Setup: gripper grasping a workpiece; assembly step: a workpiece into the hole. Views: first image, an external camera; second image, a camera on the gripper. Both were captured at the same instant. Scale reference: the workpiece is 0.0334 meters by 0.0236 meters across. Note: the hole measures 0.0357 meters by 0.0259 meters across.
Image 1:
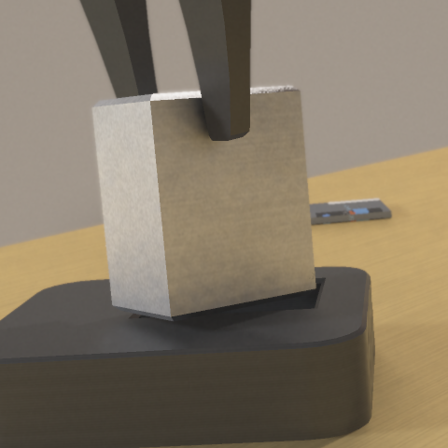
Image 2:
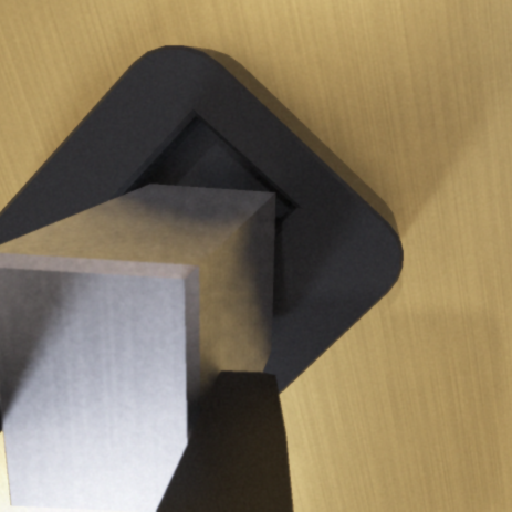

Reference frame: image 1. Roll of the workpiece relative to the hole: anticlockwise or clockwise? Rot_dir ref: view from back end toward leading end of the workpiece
Anticlockwise
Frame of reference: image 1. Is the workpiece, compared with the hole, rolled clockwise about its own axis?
No
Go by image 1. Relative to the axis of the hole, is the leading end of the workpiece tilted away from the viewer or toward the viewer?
Toward
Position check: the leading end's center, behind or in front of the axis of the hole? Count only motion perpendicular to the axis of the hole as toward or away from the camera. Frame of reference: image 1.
In front
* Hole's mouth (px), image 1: (232, 297)
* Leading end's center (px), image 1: (214, 302)
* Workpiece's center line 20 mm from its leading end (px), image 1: (205, 203)
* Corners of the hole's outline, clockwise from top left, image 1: (160, 288), (321, 278), (313, 307), (134, 317)
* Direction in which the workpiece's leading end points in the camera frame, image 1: [0.08, 0.99, 0.13]
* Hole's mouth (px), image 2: (185, 227)
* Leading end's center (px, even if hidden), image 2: (215, 268)
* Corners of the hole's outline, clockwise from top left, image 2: (193, 116), (296, 209), (179, 327), (73, 246)
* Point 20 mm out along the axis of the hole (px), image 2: (142, 267)
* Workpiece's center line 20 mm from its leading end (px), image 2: (173, 313)
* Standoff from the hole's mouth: 1 mm
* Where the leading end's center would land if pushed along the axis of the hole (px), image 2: (217, 266)
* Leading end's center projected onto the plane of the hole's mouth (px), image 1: (215, 308)
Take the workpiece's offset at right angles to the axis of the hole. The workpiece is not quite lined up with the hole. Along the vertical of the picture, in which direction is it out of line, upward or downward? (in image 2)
Downward
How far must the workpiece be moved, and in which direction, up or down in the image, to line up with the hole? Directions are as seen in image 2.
8 mm up
